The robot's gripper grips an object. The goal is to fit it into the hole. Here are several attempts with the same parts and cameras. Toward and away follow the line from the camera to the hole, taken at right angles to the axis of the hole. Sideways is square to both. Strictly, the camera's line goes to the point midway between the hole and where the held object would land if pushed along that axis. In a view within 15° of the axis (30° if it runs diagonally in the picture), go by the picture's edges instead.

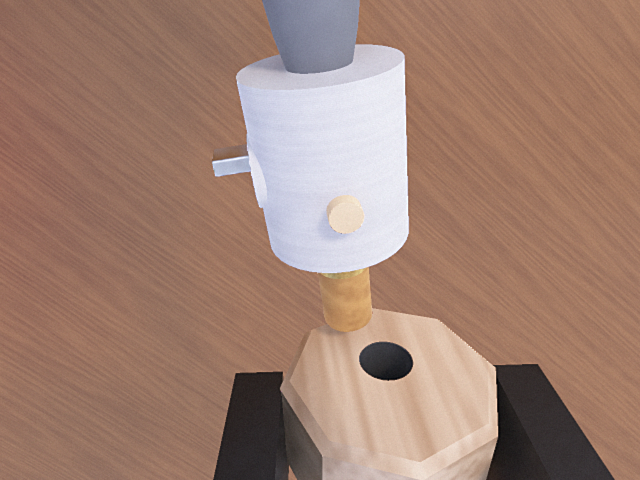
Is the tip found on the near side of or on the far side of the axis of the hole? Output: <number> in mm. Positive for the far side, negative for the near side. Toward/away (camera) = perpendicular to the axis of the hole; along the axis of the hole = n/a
5.9
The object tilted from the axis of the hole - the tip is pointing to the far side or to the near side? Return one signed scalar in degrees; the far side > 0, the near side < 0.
2
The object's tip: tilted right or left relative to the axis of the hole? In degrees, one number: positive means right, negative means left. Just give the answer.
6
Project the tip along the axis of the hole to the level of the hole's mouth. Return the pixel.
(347, 334)

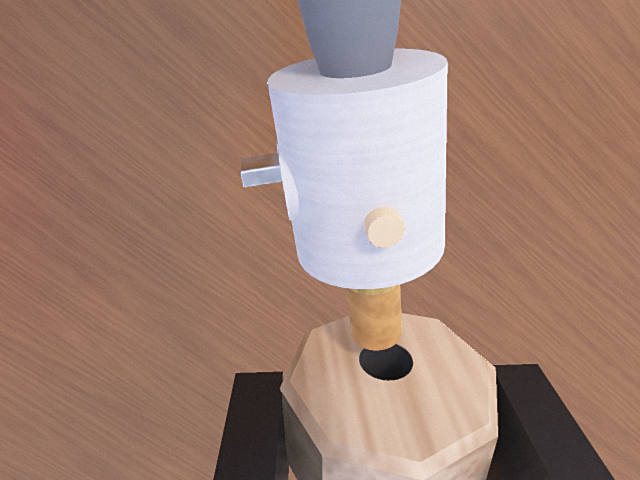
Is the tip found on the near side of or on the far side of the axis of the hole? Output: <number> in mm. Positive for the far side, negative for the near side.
1.5
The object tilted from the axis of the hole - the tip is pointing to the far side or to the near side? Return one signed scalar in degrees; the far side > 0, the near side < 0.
1
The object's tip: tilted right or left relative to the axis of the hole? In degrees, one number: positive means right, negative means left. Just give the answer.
6
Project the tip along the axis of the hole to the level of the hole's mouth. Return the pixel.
(375, 353)

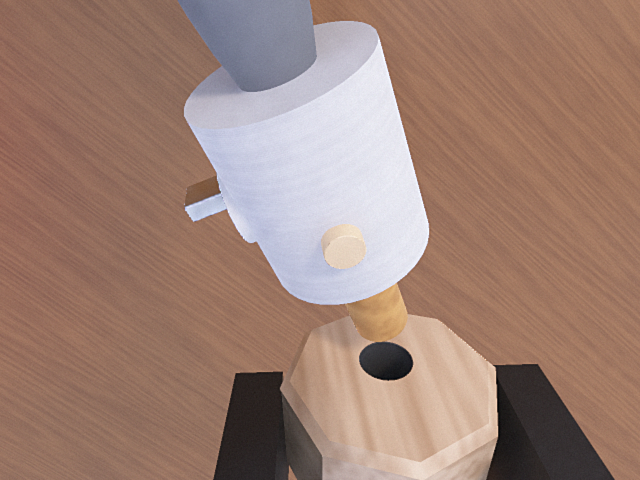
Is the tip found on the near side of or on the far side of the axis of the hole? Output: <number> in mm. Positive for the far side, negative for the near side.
-0.7
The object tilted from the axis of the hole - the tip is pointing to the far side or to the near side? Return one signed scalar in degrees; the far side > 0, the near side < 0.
13
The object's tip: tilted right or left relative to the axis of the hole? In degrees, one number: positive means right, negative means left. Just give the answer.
17
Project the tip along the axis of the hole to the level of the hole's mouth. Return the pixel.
(378, 362)

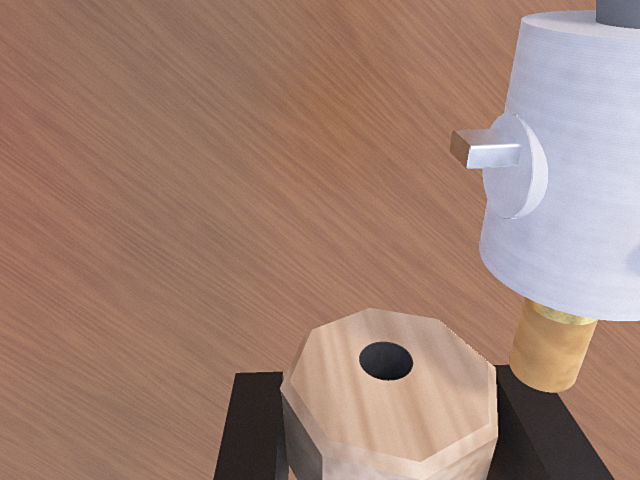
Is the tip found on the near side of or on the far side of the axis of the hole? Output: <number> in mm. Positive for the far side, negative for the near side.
-5.7
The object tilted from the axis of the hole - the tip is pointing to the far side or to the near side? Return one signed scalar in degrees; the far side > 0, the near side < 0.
0
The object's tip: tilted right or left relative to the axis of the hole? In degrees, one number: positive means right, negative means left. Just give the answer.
0
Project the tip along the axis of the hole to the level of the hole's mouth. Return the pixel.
(524, 422)

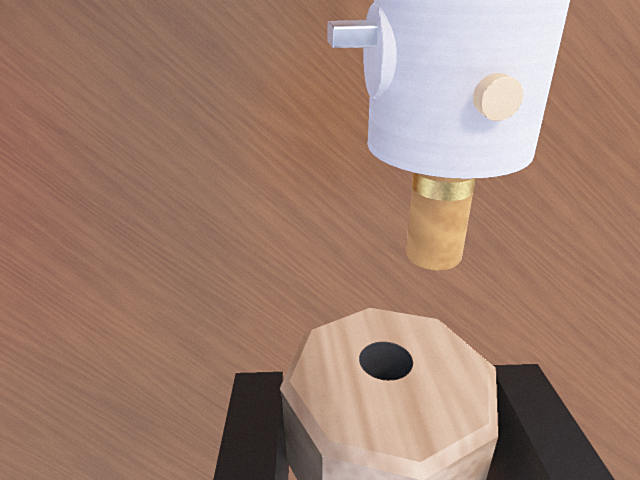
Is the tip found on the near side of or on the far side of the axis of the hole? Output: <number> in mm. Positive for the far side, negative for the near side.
4.3
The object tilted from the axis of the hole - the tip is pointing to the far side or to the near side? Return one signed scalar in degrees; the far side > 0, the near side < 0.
0
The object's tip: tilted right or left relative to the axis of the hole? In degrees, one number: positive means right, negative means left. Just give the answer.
0
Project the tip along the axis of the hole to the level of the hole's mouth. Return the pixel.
(420, 348)

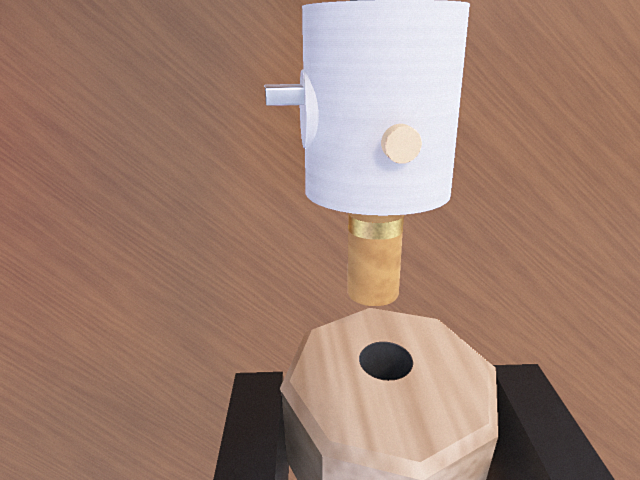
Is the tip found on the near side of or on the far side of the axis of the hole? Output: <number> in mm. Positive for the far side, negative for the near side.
4.1
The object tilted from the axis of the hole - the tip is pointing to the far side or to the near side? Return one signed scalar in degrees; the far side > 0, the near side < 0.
-8
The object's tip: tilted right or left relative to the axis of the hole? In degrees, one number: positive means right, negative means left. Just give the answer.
1
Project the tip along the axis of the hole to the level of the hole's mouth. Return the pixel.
(369, 342)

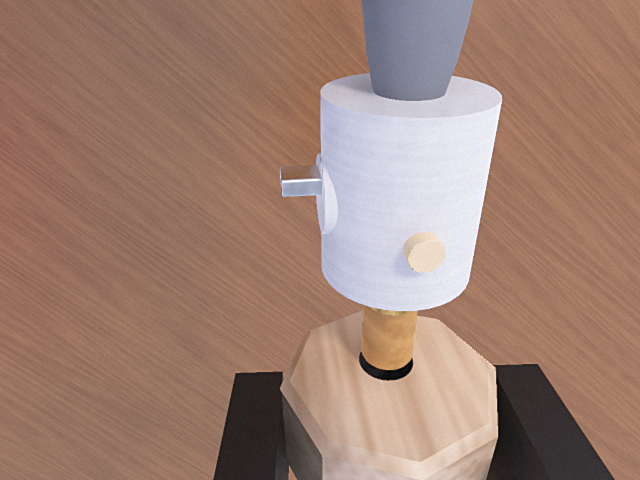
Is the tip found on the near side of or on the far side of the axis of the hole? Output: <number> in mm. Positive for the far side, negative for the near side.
0.0
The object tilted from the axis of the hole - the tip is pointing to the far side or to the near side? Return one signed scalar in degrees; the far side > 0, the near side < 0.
0
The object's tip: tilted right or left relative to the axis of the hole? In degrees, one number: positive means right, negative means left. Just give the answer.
0
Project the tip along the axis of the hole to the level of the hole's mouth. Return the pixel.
(385, 360)
